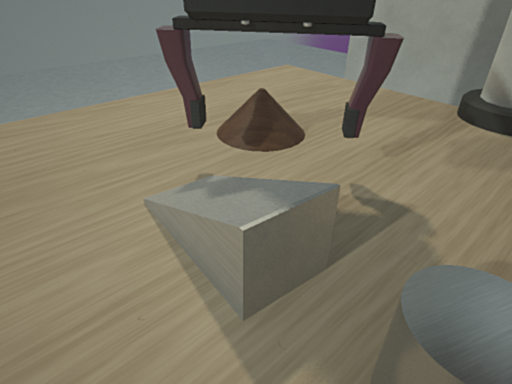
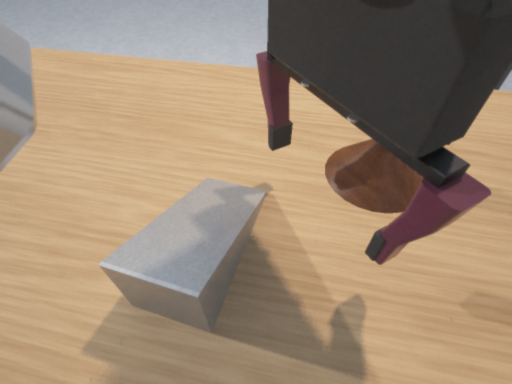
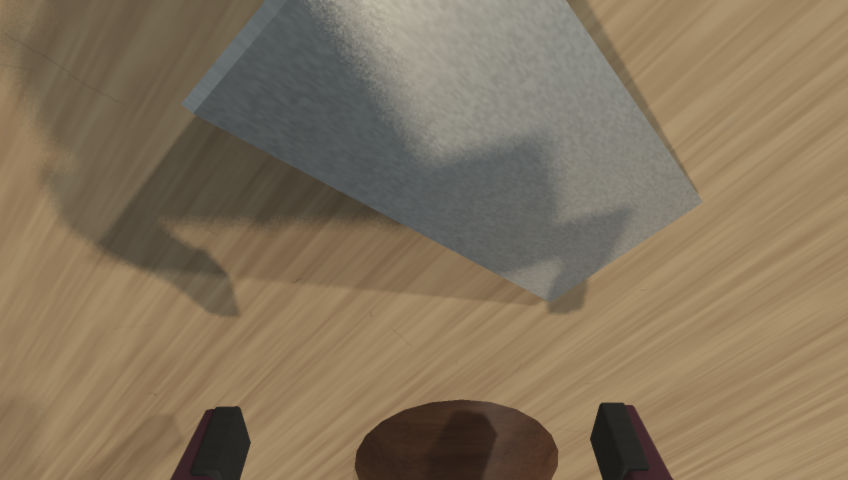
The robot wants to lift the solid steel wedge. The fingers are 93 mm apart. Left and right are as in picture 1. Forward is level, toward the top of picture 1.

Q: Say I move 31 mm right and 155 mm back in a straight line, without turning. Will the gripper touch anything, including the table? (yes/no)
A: yes
